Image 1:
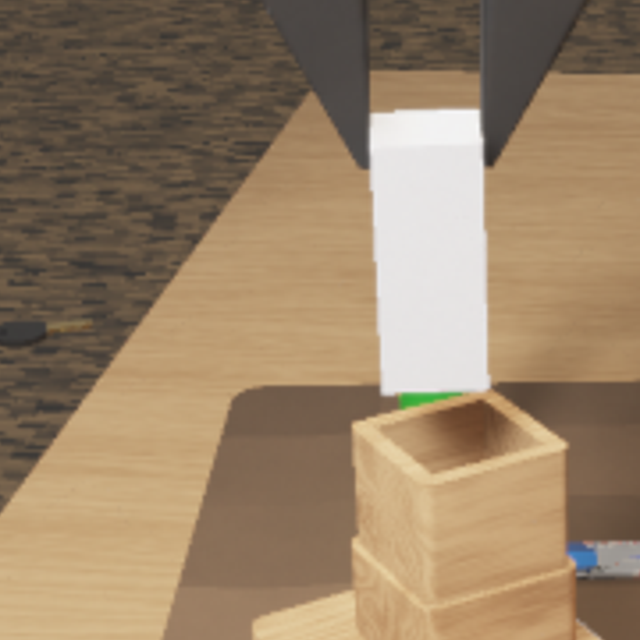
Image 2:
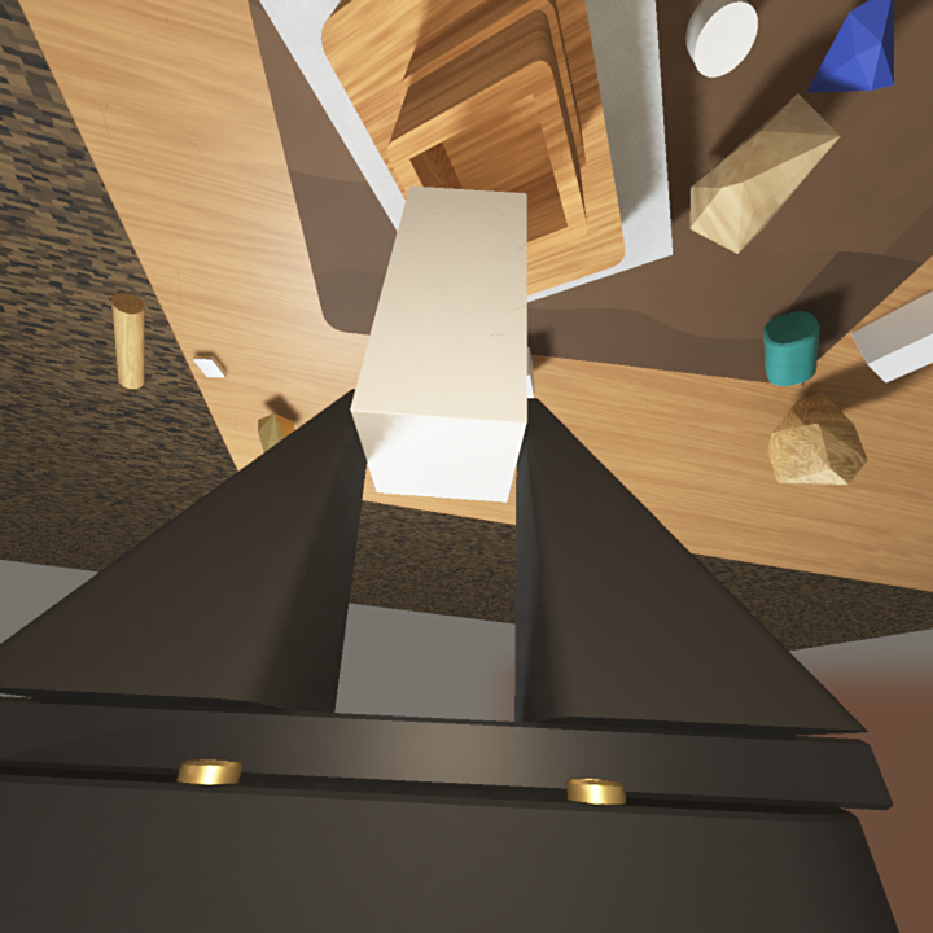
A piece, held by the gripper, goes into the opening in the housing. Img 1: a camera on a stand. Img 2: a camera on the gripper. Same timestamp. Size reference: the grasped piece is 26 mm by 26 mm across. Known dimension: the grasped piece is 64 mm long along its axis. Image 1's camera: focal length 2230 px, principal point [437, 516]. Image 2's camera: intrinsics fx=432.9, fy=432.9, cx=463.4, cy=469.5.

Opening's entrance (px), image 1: [458, 435]
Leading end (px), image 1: [434, 370]
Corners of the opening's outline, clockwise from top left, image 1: [373, 426], [483, 398], [544, 444], [431, 474]
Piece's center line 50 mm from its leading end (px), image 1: [427, 181]
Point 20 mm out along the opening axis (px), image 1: [456, 364]
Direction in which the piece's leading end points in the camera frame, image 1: [0.03, 0.88, 0.47]
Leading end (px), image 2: [466, 245]
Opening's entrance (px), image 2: [492, 194]
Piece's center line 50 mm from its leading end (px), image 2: [447, 402]
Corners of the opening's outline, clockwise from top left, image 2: [408, 158], [532, 93], [568, 226], [463, 267]
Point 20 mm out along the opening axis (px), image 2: [489, 238]
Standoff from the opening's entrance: 19.6 mm
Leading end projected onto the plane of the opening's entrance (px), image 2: [471, 202]
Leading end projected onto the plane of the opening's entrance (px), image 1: [436, 440]
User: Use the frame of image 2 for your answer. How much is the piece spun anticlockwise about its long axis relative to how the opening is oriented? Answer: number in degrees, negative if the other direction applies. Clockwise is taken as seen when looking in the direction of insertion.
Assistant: -26.7
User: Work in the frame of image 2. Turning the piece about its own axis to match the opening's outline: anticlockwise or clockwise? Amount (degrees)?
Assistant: Anticlockwise, 26.7°
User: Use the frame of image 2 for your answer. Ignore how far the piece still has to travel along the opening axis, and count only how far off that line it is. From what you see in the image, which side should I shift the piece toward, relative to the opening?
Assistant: The right
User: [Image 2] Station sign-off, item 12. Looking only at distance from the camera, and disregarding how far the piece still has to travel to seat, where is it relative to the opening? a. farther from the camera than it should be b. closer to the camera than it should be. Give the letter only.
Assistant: a
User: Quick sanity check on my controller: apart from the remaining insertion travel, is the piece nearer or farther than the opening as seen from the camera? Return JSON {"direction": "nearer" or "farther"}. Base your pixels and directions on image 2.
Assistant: {"direction": "farther"}
